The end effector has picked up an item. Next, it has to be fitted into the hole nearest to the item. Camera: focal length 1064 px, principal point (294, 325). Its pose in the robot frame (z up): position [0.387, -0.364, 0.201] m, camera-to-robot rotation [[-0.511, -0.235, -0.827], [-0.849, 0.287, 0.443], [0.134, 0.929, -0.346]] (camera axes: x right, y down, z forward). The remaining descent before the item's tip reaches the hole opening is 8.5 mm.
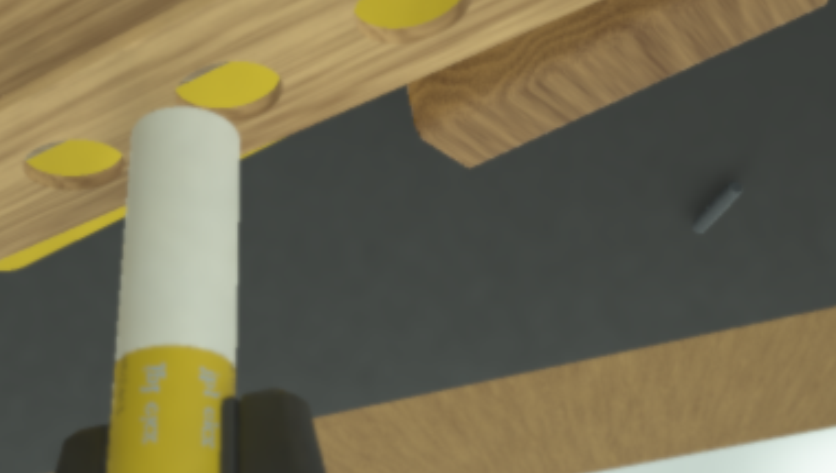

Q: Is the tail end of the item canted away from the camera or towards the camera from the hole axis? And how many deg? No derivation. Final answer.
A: Towards, 5°
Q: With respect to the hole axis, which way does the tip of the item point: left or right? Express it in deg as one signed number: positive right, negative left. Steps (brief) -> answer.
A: Tip at (185, 137)
30 mm back along its center line: (176, 342)
If it were straight, that would be at (209, 348)
The difference has a component of 31.1 px left
At about 8.23 px/mm, that's 31.1 / 8.23 = 3.8 mm
Its tail end leans asin(3.8 / 30) = 7° that way, so its tip points right
So: 7
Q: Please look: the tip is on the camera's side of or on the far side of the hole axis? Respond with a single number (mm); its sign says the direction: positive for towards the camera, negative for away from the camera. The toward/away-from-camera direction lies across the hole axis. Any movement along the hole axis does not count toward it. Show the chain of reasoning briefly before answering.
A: Tip at (185, 137), hole at (229, 93)
Gap along the axis ≈ 8.5 mm
Pushed straight in, it lands at (179, 83)
Its miss has a component of 15.9 px towards the camera
Scale that way ≈ 4.09 px/mm
Offset = 15.9 / 4.09 = 3.9 mm
So: 3.9
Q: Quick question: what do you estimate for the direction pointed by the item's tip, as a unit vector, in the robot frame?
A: [-0.14, -0.06, -0.99]
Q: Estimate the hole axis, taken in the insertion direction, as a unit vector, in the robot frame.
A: [0.00, 0.00, -1.00]
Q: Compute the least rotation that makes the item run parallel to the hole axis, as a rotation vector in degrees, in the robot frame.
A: [3, -8, 0]
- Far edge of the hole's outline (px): (231, 122)
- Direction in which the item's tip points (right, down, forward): [-0.01, -0.90, 0.43]
